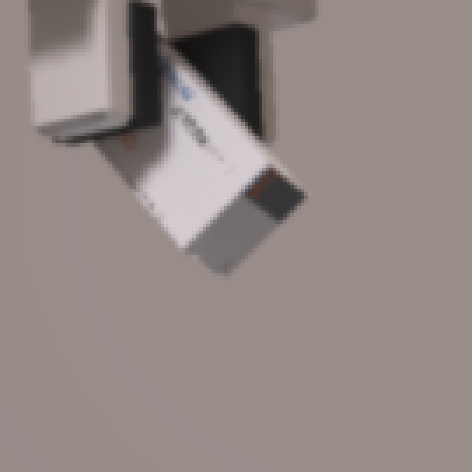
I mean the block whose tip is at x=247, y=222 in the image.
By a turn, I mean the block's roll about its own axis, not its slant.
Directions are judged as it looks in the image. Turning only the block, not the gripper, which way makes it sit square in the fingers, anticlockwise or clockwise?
Anticlockwise
